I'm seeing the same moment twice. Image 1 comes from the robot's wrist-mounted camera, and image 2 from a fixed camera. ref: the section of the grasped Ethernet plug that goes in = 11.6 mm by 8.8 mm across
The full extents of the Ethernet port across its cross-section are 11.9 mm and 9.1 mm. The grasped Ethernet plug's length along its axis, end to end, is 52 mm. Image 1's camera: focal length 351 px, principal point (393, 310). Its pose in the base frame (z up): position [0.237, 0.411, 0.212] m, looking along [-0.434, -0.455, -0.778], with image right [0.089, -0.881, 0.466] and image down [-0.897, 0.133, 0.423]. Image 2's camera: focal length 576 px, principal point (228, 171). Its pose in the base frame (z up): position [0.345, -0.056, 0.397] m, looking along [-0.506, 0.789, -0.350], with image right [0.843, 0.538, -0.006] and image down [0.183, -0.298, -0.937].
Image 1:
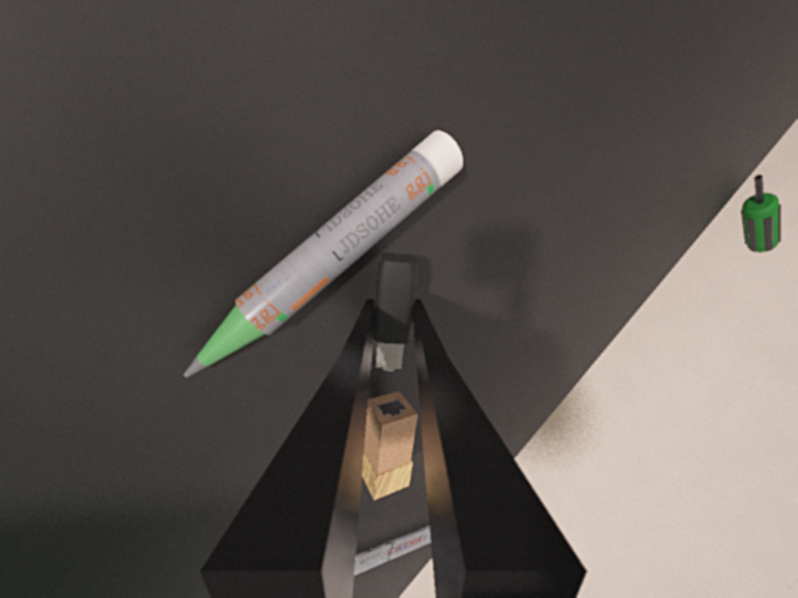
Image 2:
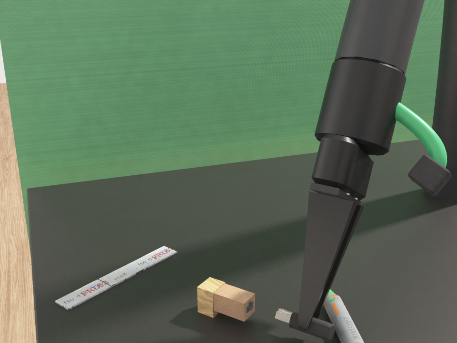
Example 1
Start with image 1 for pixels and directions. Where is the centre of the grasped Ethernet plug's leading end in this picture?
(388, 364)
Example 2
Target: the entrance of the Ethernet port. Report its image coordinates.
(391, 407)
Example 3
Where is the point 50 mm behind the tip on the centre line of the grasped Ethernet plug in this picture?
(398, 262)
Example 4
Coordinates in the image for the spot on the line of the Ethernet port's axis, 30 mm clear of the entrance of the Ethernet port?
(396, 357)
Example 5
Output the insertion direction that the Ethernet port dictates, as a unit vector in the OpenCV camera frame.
[-0.09, 0.90, 0.43]
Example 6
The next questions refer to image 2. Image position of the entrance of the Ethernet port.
(249, 307)
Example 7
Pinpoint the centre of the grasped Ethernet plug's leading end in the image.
(278, 314)
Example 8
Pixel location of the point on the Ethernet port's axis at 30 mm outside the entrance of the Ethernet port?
(278, 317)
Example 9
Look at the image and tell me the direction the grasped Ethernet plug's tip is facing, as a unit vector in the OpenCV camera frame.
[-0.85, -0.18, 0.50]
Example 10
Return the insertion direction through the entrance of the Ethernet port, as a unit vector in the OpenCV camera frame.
[-0.84, -0.18, 0.51]
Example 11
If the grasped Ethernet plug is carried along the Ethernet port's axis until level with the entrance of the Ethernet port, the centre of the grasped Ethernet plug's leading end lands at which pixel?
(252, 305)
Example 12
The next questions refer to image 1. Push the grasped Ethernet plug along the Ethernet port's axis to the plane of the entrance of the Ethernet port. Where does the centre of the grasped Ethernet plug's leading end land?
(384, 409)
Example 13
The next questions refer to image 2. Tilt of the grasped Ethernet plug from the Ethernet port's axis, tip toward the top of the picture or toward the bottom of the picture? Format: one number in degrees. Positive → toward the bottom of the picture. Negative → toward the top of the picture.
0
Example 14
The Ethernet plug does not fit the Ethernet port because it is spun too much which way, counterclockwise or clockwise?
clockwise
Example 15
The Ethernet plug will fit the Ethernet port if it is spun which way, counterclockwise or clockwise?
counterclockwise
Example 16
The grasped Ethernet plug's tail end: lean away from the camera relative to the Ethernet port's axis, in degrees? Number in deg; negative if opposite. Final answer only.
0
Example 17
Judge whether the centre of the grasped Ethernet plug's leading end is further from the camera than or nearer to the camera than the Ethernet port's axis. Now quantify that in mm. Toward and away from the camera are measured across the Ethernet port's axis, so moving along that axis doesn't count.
Further, 3.2 mm
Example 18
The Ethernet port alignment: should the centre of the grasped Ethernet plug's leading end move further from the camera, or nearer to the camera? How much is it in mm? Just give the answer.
Nearer, 3.2 mm
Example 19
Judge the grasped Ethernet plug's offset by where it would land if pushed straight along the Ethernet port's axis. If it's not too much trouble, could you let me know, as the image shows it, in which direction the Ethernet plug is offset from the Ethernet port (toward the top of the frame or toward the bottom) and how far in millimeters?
Toward the top of the frame, 2.6 mm
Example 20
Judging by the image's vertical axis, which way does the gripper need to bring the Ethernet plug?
Down
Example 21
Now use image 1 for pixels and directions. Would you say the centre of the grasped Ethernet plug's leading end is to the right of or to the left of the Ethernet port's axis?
Left
